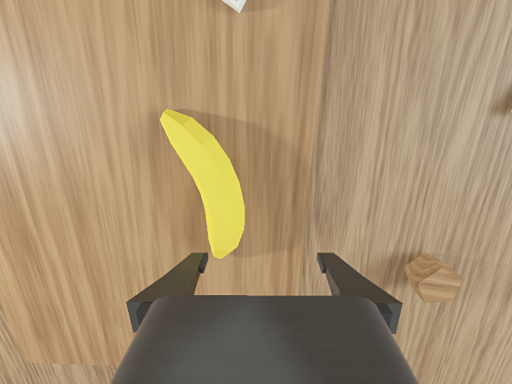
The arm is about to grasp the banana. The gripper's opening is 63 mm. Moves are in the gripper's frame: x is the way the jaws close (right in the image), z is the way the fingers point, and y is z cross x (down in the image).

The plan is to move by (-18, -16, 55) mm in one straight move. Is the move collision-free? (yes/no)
yes
